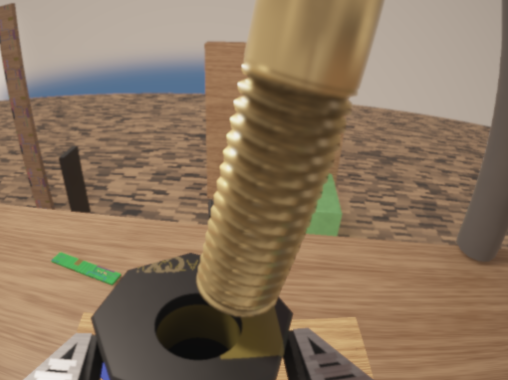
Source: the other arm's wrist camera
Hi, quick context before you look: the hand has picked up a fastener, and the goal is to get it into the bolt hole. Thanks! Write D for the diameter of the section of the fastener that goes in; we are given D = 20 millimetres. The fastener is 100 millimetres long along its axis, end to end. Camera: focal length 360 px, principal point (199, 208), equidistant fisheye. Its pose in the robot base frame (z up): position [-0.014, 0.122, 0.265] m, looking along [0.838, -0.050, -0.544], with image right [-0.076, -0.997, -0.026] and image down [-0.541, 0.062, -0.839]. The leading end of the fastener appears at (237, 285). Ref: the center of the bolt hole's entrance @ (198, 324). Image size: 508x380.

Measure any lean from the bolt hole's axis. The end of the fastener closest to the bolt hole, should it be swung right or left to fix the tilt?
It should be swung right.
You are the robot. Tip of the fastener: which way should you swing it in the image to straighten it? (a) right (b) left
a
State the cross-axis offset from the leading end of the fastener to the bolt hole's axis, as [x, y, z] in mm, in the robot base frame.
[-3.2, 9.3, 0.2]
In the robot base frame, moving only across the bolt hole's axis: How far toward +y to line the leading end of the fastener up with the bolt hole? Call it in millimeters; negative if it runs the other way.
9
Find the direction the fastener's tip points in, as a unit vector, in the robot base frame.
[0.05, 0.18, -0.98]
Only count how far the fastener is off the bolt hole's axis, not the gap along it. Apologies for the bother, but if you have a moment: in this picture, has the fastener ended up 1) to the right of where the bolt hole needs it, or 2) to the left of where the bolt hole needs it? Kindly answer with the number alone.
1
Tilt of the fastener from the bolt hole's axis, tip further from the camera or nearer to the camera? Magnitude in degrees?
Further, 2°
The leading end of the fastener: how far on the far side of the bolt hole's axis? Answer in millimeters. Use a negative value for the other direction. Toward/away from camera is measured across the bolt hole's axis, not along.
5
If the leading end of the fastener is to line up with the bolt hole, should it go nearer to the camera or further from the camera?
Nearer
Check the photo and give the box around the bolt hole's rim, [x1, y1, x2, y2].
[154, 293, 242, 360]
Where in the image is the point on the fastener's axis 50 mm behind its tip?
(302, 68)
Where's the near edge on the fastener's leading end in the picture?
(237, 315)
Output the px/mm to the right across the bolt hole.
4.2
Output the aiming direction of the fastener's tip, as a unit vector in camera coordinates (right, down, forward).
[-0.16, 0.81, 0.56]
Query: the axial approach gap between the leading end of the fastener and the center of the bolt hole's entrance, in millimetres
9 mm
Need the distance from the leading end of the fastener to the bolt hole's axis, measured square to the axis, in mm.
10 mm
